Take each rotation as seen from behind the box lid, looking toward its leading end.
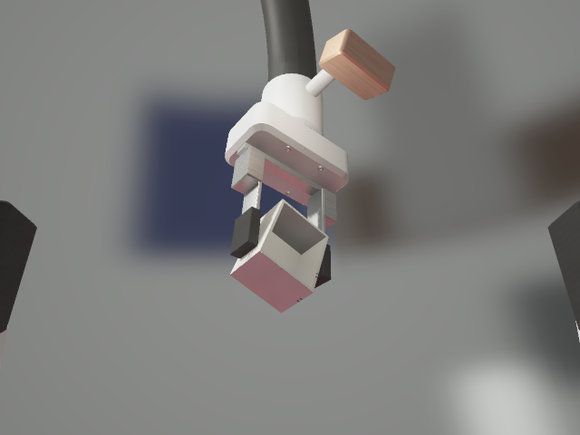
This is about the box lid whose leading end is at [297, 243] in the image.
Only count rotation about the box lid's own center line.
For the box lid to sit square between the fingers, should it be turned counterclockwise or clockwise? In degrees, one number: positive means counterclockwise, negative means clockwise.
-18
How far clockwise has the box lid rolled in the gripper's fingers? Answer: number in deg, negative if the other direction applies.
-18
